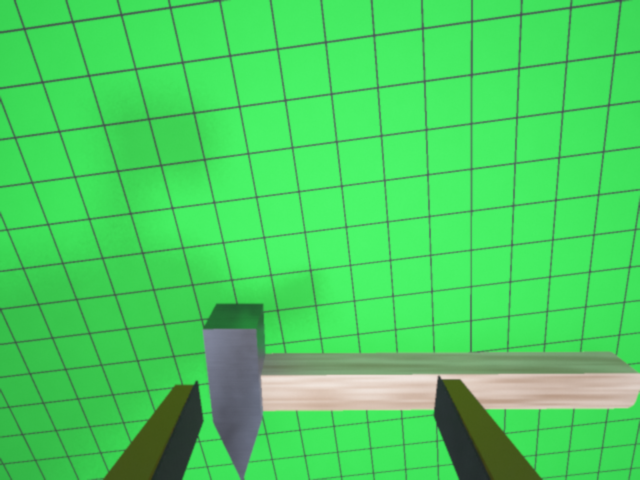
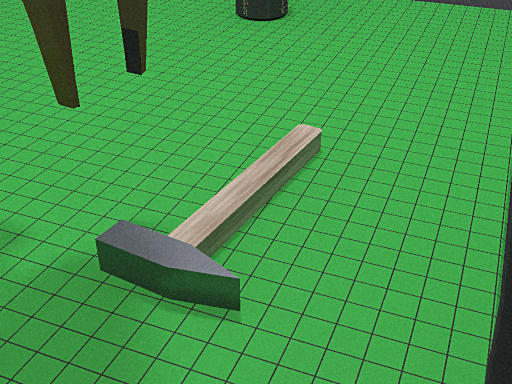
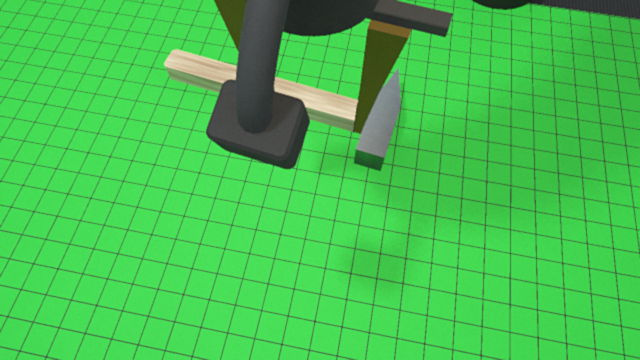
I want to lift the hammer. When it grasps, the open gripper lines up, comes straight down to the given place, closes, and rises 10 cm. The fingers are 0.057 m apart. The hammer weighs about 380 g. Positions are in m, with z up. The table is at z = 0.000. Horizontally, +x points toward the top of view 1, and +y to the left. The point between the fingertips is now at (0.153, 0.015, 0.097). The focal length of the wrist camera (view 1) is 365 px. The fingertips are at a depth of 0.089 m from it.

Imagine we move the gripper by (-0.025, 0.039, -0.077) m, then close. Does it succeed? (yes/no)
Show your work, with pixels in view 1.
Open fingertips: (171, 324) and (294, 321)
Their height above the table: 0.020 m
Way in: clear.
The fingers overlap it by 0.004 m from their tips.
Width at the pads: 0.023 m
Once gripped, the pads press on it head-on.
Weight: about 380 g
Center of mass: (265, 380), 0.039 m horizontally from the middle of where it's gripped
The pads can hold that.
Answer: yes

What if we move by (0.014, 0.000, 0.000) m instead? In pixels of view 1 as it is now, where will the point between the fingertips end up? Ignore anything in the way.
(318, 349)

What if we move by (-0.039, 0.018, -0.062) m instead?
(275, 366)
